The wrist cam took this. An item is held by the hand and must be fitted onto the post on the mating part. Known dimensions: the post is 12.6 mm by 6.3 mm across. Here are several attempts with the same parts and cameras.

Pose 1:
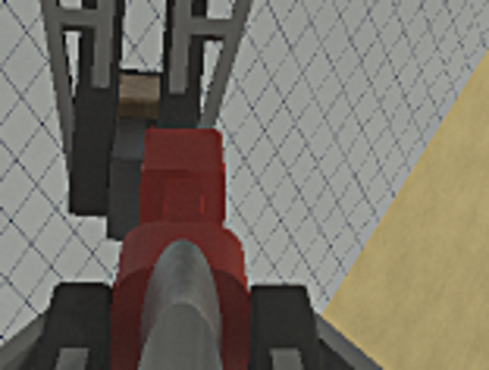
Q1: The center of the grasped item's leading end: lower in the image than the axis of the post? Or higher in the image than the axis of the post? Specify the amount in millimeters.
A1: Higher, 2.4 mm
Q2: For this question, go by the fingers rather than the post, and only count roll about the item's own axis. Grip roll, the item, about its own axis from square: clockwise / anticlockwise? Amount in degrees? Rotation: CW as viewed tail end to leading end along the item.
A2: Clockwise, 1°
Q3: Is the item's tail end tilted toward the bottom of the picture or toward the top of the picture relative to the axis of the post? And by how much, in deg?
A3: 0°
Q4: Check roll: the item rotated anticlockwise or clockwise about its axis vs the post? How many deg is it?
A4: Anticlockwise, 3°

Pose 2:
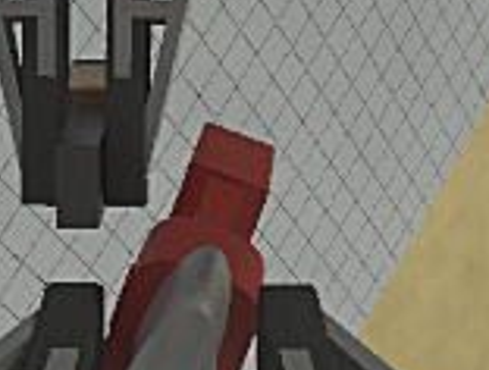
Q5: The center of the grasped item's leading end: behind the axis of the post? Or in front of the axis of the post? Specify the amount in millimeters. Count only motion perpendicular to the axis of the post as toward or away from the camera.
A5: In front, 5.5 mm
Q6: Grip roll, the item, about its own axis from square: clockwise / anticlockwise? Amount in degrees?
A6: Clockwise, 20°
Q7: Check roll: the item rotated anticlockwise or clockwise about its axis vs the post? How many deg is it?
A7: Clockwise, 20°

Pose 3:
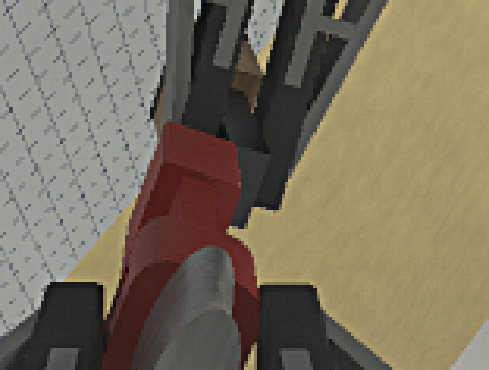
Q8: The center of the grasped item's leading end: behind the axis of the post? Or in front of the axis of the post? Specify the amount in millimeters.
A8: In front, 5.2 mm
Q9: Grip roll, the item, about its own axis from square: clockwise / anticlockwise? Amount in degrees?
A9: Clockwise, 20°
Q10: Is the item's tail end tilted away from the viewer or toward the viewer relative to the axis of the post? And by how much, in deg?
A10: Toward, 10°
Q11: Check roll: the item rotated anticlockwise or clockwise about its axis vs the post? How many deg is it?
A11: Clockwise, 3°

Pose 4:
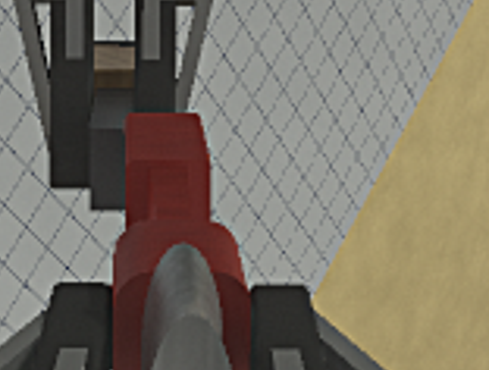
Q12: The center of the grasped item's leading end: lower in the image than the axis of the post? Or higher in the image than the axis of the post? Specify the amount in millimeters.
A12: Higher, 0.2 mm
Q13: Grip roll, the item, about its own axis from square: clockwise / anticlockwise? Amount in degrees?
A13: 0°
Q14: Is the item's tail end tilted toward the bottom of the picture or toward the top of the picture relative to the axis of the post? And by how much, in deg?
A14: Down, 1°
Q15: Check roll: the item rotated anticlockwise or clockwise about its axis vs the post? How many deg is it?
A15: 0°

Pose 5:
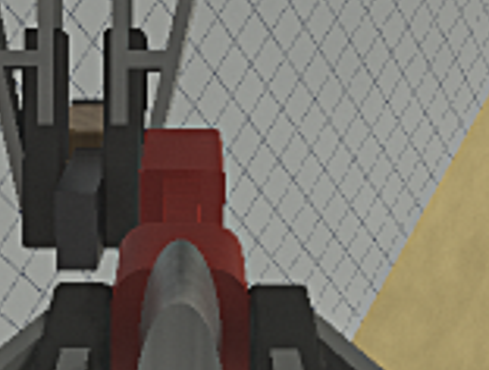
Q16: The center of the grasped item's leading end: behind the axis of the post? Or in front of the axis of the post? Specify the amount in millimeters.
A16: In front, 13.4 mm
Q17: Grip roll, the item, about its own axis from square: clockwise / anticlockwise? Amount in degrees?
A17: 0°
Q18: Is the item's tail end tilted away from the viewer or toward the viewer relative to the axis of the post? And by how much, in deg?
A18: Toward, 1°
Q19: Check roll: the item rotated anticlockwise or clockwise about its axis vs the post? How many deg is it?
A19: 0°

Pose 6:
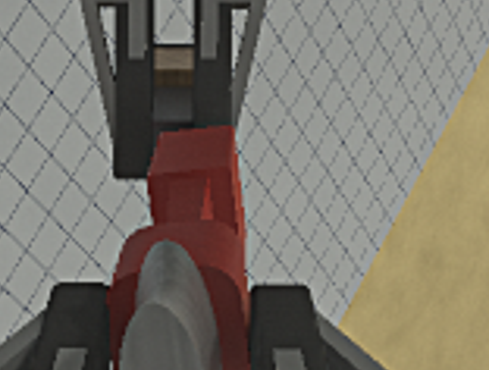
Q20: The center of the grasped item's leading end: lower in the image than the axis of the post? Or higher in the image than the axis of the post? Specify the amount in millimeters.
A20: Higher, 0.3 mm
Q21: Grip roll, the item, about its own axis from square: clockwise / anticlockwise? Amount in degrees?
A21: Anticlockwise, 7°
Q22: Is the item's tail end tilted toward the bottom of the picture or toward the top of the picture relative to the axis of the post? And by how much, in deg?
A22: 0°
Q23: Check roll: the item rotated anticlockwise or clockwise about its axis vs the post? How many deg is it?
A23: Anticlockwise, 7°

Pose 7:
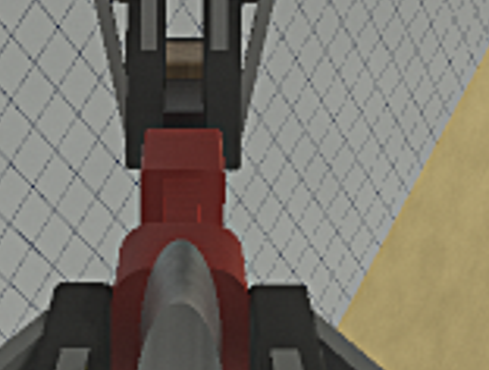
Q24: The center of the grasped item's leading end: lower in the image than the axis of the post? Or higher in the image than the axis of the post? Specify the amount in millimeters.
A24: 0.0 mm
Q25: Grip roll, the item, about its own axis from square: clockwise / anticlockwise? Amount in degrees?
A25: 0°
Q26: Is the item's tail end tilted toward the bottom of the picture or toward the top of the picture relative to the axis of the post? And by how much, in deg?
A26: 0°
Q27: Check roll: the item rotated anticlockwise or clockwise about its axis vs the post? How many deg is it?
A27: 0°

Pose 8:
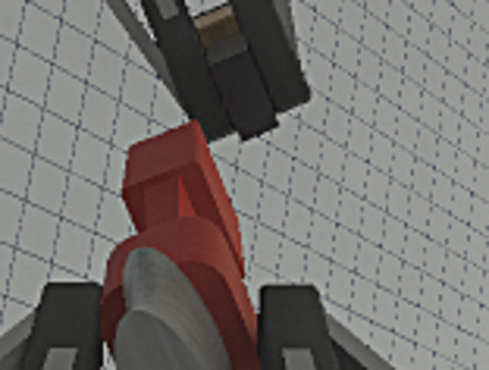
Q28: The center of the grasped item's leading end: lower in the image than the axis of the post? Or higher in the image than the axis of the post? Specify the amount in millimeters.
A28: Lower, 12.1 mm
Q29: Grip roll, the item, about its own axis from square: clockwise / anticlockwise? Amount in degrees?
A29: Anticlockwise, 22°
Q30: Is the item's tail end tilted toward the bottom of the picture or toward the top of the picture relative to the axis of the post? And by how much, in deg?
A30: Down, 3°
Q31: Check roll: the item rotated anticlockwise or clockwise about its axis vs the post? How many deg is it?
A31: Clockwise, 1°
